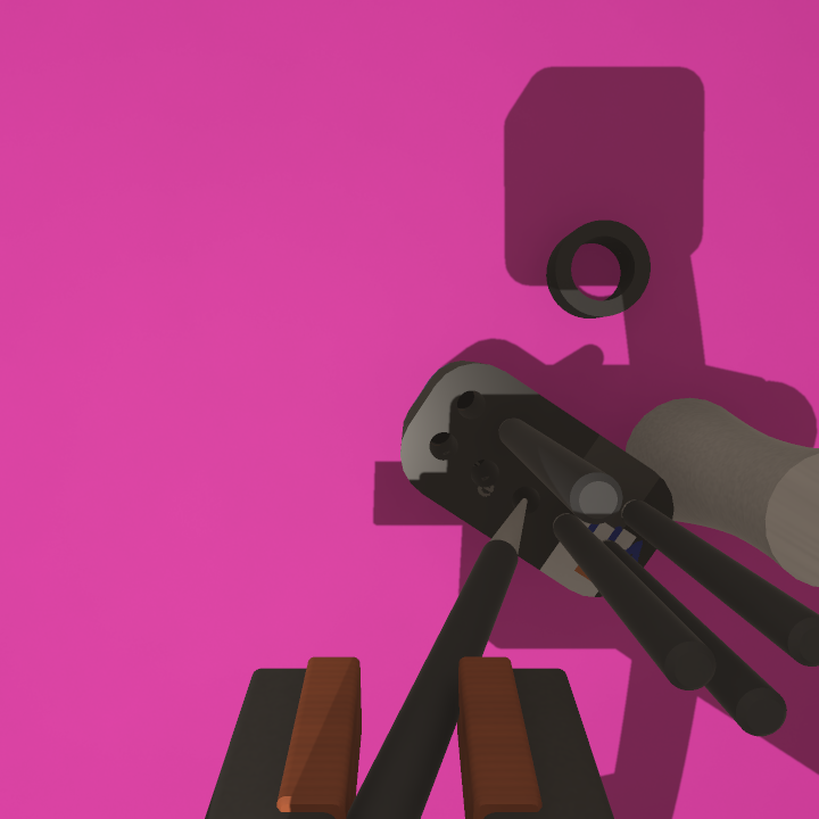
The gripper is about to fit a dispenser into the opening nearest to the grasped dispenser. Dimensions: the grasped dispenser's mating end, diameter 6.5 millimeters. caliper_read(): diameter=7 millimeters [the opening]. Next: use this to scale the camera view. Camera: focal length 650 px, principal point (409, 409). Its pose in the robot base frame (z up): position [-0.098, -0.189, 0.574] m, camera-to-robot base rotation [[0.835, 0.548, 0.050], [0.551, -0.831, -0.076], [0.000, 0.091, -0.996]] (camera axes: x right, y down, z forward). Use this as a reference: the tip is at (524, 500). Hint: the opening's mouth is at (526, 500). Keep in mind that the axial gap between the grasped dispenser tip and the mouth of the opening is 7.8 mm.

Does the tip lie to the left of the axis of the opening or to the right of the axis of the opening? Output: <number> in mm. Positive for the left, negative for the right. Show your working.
Tip at (524, 500), opening at (526, 500)
Gap along the axis ≈ 7.8 mm
Pushed straight in, it lands at (519, 493)
Its miss has a component of 7.1 px to the left
Scale that way ≈ 4.04 px/mm
Offset = 7.1 / 4.04 = 1.8 mm
Answer: 1.8

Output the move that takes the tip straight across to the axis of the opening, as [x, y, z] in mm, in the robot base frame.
[2.4, -0.4, 0.0]

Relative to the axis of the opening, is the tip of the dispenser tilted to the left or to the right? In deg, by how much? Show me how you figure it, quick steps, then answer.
Tip at (524, 500)
50 mm back along its center line: (475, 611)
If it were straight, that would be at (580, 573)
The difference has a component of 100.3 px to the left
At about 6.18 px/mm, that's 100.3 / 6.18 = 16.2 mm
Its back end leans asin(16.2 / 50) = 19° that way, so its tip points to the right
Answer: 19° right

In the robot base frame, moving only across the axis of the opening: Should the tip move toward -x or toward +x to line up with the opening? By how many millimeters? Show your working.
Move to the right ≈ 1.8 mm, along [0.83, 0.55, 0.00]
Move toward the bottom of the picture ≈ 1.7 mm, along [0.55, -0.83, 0.00]
x: 1.8 × 0.83 + 1.7 × 0.55 = 2.4 mm
Answer: 2.4 mm +x

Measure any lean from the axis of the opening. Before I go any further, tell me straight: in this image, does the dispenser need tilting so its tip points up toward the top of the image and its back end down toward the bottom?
No

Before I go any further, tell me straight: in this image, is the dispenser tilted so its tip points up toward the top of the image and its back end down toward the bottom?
Yes

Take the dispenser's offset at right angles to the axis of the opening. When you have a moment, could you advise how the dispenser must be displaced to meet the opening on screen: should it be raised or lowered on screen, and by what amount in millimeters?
Lowered, 1.7 mm

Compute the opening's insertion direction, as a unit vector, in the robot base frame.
[0.00, 0.00, -1.00]
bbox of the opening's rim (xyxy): [511, 486, 540, 514]
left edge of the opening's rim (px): (511, 500)
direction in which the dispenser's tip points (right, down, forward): [0.32, -0.24, 0.92]
